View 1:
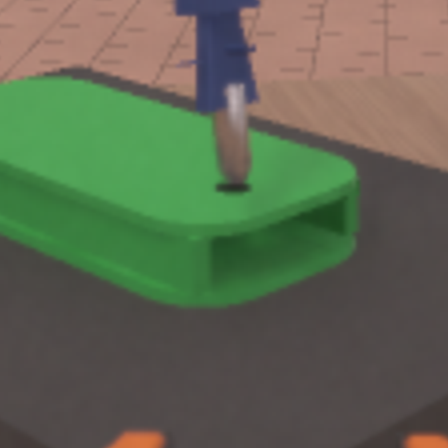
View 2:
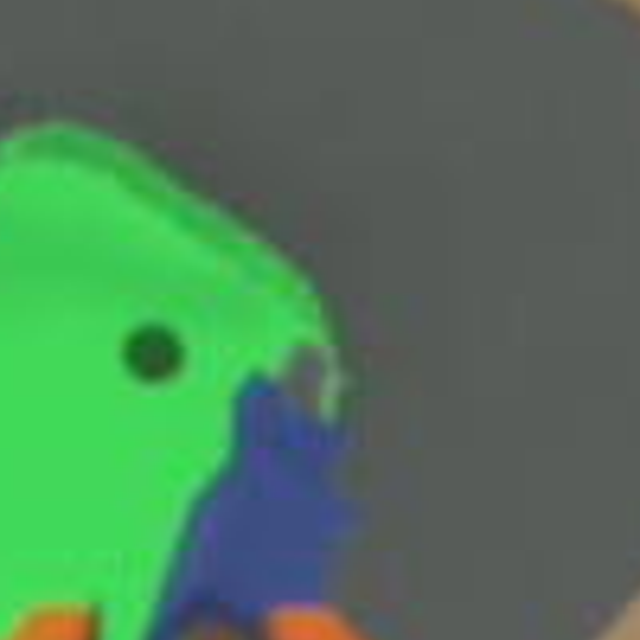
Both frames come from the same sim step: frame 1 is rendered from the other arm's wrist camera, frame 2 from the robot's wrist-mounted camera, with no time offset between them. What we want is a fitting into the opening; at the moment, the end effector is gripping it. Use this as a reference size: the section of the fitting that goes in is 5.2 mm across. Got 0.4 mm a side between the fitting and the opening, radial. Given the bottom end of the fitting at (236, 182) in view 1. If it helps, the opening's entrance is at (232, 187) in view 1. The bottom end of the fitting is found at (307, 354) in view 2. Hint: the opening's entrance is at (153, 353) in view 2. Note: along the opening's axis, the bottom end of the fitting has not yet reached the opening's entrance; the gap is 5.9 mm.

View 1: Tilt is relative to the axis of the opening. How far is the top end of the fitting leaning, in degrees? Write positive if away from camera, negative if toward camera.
+10°
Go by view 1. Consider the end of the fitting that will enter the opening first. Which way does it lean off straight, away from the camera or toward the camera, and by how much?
Toward the camera, 10°
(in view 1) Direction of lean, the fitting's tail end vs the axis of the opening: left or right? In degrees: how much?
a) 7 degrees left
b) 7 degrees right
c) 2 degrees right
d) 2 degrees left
a
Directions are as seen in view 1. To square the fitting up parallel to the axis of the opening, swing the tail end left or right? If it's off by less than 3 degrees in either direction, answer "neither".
right
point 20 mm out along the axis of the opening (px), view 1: (234, 61)
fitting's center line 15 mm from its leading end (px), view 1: (224, 78)
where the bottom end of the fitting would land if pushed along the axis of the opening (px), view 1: (235, 220)
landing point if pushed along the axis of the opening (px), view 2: (306, 331)
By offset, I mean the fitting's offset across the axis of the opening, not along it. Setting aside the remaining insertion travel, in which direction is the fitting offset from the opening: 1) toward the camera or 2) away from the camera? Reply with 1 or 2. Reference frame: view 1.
1
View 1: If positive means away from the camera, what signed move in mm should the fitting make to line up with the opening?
+14.1 mm
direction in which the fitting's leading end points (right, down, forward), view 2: [0.24, -0.40, 0.89]
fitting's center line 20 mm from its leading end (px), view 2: (273, 471)
